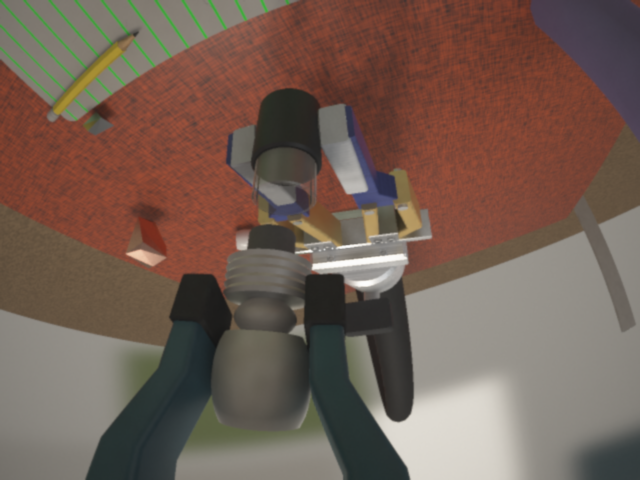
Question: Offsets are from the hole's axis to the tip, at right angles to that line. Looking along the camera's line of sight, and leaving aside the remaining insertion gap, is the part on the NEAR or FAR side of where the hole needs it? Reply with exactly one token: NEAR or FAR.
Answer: FAR
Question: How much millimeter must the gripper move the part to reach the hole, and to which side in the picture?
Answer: 2.6 mm to the right
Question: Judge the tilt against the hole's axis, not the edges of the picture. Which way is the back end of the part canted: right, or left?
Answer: It's canted left.
